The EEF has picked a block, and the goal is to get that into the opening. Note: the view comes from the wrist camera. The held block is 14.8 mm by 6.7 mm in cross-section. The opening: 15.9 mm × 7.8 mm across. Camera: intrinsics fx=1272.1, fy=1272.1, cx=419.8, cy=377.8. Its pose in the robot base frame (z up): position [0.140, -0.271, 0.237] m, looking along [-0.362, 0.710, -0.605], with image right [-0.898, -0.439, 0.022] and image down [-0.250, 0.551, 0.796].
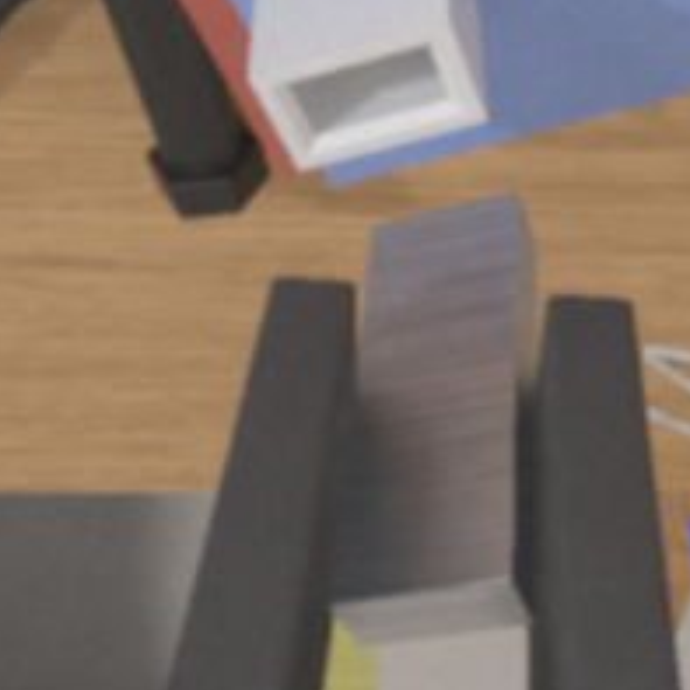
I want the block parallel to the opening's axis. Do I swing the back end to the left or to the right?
Right

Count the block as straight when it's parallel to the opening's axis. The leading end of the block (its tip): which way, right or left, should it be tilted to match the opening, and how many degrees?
Left, 5°

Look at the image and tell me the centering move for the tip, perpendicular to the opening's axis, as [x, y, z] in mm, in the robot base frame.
[7.8, 3.2, 0.0]

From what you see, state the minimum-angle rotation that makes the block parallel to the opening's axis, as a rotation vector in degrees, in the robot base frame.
[-2, -6, 0]

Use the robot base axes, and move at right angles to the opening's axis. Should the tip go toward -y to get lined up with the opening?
No

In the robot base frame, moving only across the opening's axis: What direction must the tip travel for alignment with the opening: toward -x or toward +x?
+x

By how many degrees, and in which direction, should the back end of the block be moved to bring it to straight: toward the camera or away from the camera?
4°, away from the camera

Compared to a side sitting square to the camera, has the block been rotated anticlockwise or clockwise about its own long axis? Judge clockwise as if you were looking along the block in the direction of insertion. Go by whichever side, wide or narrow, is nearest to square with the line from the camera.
Anticlockwise

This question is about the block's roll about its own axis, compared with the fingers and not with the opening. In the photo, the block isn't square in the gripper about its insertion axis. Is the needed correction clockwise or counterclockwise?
Clockwise

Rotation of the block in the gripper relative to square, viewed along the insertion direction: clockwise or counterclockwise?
Counterclockwise

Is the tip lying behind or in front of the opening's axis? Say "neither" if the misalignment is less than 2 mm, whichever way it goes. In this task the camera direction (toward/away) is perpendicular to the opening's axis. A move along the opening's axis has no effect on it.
neither

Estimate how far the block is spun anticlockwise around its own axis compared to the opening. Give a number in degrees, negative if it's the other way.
2

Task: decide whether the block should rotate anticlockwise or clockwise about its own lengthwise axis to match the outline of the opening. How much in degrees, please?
2° clockwise

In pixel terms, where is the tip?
(454, 232)

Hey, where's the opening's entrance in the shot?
(369, 100)

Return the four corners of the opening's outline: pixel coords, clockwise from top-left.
(287, 92), (428, 52), (451, 107), (315, 144)

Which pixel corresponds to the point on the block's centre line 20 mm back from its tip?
(445, 384)

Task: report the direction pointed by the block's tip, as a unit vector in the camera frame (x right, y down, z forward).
[0.06, -0.75, 0.66]

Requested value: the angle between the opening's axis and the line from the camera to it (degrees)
40

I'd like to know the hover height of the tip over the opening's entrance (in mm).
19.1

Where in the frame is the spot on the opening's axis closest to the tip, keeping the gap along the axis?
(369, 229)

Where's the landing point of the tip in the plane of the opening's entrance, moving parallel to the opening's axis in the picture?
(448, 103)
